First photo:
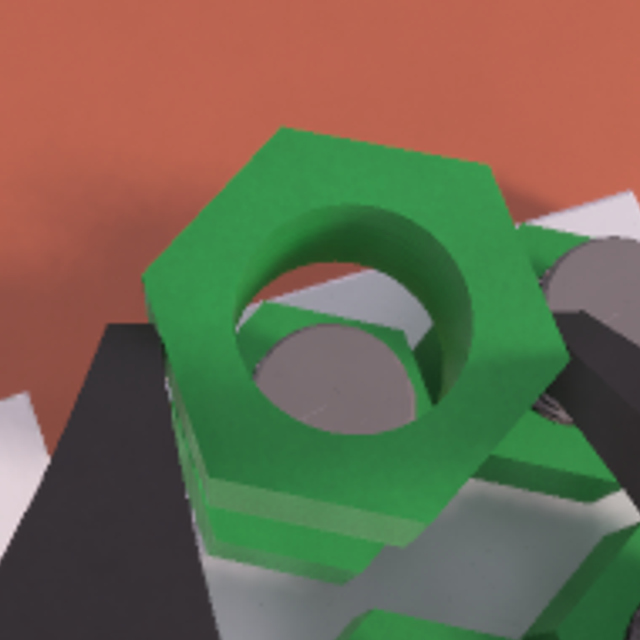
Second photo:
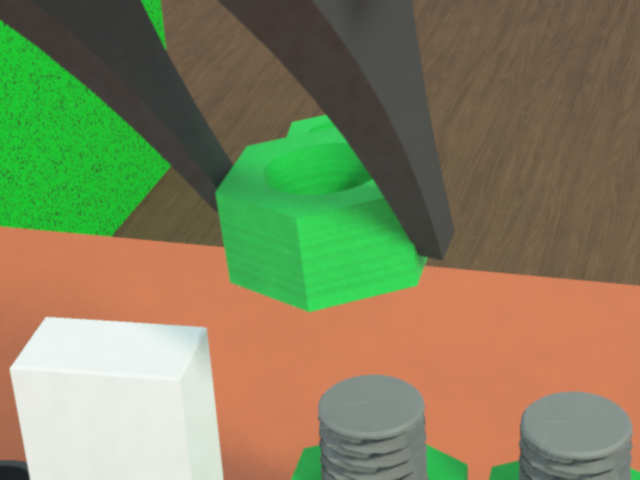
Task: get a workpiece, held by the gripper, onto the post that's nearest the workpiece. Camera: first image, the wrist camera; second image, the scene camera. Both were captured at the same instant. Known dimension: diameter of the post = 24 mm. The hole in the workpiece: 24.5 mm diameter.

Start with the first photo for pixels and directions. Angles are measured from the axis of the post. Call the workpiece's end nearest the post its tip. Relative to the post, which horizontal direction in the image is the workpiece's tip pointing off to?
Right
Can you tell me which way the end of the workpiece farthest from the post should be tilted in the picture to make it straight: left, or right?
Right
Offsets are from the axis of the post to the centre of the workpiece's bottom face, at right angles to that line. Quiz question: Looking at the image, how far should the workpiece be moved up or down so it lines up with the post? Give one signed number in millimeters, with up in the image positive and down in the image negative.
+3.3 mm
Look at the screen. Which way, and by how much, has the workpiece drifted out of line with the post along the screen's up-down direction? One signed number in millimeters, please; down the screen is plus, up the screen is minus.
+3.3 mm
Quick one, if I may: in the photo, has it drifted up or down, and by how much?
Down, 3.3 mm
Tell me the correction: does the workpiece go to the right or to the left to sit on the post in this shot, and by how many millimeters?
To the right, 4.9 millimeters
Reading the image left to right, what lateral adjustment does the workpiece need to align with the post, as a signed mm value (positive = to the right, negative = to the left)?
+4.9 mm
